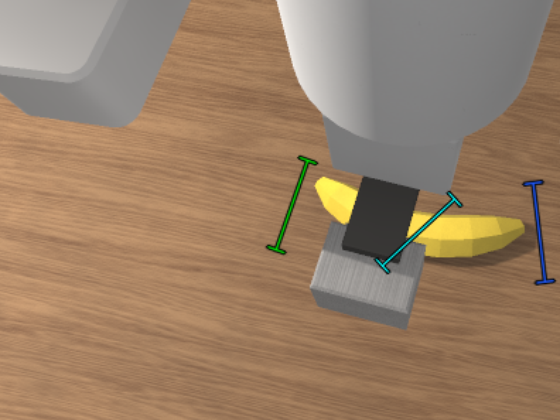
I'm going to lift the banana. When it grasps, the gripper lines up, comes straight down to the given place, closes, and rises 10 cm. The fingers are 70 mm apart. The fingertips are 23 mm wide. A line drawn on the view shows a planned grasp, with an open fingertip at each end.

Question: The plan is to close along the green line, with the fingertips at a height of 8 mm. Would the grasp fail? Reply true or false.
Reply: true
